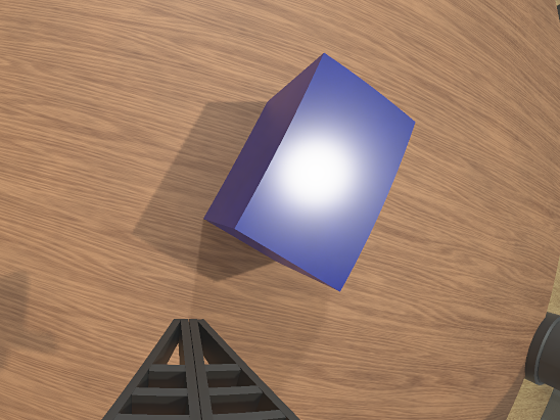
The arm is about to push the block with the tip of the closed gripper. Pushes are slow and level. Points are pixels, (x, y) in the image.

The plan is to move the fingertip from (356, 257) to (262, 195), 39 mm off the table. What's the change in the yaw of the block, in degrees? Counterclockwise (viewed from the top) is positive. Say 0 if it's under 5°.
-45

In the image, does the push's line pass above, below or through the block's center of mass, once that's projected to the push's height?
Below it

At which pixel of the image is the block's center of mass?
(299, 176)
